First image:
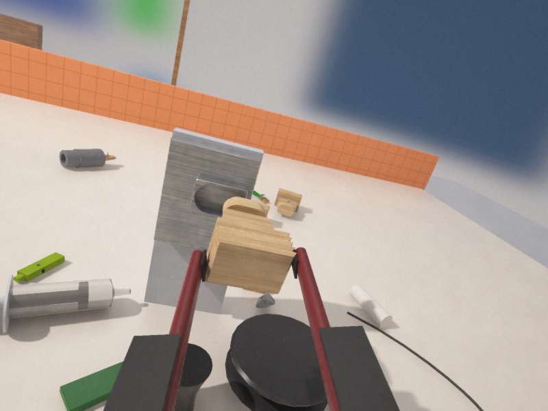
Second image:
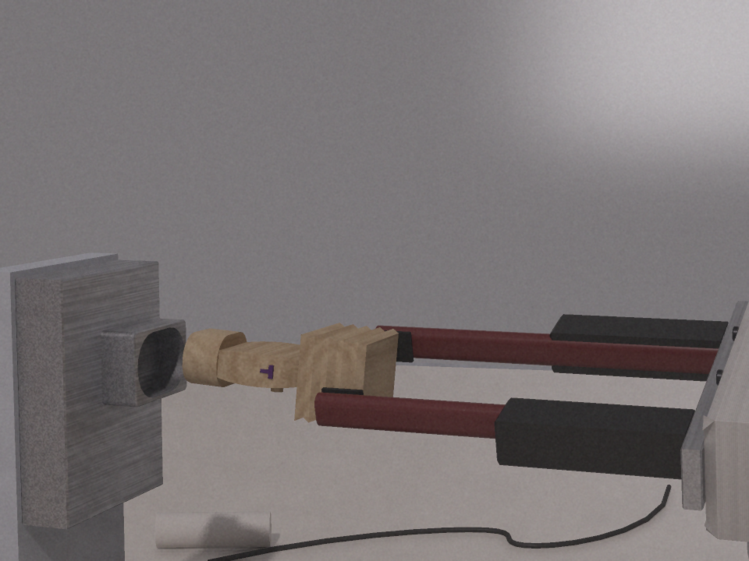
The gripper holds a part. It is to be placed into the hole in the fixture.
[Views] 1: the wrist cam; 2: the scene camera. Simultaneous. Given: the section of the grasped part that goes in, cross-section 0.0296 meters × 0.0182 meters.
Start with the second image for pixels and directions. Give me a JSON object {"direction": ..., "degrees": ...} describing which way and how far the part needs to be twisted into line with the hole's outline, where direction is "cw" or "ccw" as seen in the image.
{"direction": "ccw", "degrees": 2.5}
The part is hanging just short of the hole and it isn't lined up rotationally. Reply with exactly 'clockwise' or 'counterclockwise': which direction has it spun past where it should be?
clockwise
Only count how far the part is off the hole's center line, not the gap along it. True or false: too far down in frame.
False
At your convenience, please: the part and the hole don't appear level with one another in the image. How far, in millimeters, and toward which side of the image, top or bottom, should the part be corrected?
Toward the bottom, 3 mm
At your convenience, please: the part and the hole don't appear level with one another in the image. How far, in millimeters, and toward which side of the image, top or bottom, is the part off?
Toward the top, 3 mm
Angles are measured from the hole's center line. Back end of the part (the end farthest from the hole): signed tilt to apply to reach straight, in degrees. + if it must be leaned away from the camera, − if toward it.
-5.2°
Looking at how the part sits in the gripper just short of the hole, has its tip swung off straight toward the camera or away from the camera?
Its tip has swung 5.2° toward the camera.
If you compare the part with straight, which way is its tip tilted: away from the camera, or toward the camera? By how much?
Toward the camera, 5.2 degrees
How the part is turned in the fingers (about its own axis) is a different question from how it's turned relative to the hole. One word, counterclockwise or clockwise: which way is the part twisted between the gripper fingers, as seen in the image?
clockwise
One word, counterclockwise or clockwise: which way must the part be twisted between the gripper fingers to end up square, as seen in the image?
counterclockwise
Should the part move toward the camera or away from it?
toward
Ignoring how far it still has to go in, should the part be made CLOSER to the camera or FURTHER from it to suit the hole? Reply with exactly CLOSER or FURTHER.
CLOSER
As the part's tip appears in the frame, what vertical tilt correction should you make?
Tip tilted down
